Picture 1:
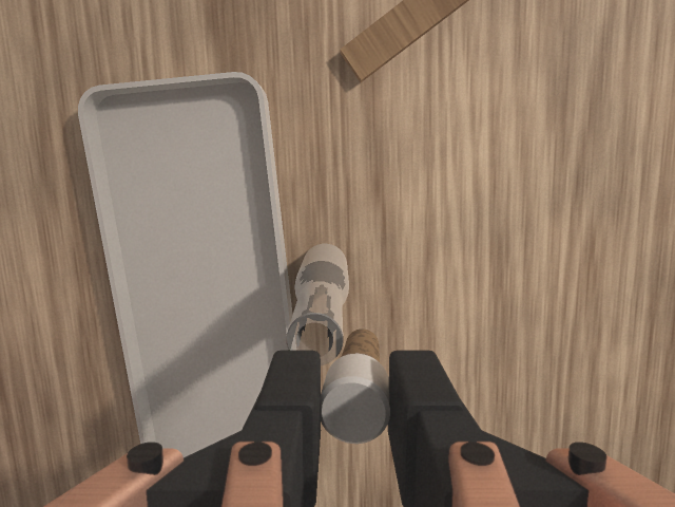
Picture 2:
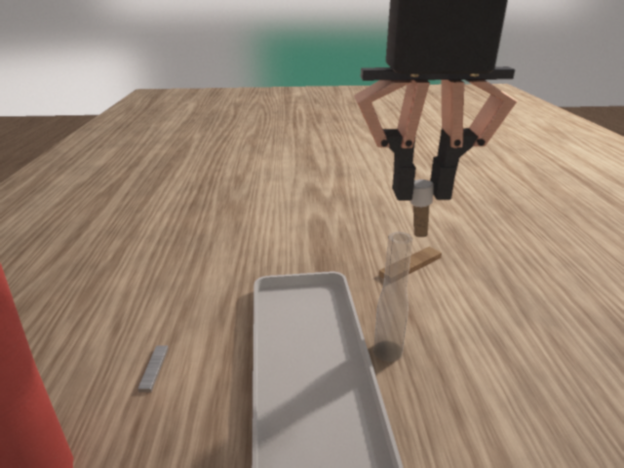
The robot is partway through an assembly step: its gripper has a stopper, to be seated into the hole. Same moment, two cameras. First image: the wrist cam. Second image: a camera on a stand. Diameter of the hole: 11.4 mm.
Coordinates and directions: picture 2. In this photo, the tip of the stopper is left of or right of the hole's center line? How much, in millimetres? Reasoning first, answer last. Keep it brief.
Tip at [420, 234], hole at [400, 237]
Gap along the axis ≈ 2.6 mm
Pushed straight in, it lands at [420, 237]
Its miss has a component of 19.9 px right
Scale that way ≈ 1.41 px/mm
Offset = 19.9 / 1.41 = 14.1 mm
=> 14.1 mm right
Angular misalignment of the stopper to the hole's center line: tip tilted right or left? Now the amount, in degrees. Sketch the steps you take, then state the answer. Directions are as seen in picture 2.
Tip at [420, 234]
30 mm back along its center line: [421, 196]
If it were straight, that would be at [426, 196]
The difference has a component of 4.7 px left
At about 1.49 px/mm, that's 4.7 / 1.49 = 3.2 mm
Its rear end leans asin(3.2 / 30) = 6° that way, so its tip points right
=> 6° right
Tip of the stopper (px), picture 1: [362, 344]
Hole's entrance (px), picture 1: [314, 340]
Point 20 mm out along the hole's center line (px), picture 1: [310, 368]
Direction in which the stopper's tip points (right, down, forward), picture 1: [0.10, -0.16, 0.98]
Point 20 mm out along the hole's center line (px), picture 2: [403, 212]
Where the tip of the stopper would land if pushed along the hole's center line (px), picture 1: [361, 341]
